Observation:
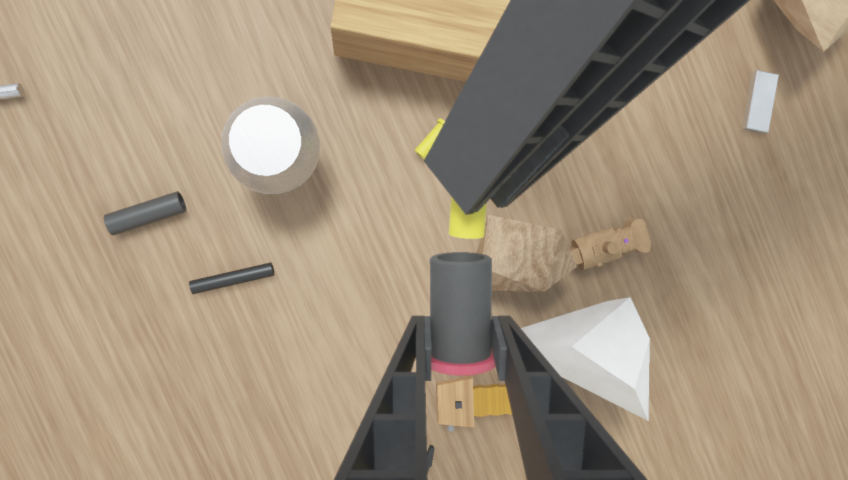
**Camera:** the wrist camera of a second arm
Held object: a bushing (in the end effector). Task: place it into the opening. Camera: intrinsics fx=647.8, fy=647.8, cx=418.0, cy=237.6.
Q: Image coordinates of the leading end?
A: (466, 234)

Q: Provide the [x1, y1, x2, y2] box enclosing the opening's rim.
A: [436, 252, 484, 262]

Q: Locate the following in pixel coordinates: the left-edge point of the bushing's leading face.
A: (448, 233)

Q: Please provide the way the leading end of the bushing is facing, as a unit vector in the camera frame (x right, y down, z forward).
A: [-0.06, 0.98, 0.20]

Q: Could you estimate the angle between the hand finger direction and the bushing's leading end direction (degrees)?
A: 41

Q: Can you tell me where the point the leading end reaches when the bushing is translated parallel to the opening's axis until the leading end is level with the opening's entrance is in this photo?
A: (466, 253)

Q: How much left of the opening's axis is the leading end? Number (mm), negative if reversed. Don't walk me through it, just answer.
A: -1

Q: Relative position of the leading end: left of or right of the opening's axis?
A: right

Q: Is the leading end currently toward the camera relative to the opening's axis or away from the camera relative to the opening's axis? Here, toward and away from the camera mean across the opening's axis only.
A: away
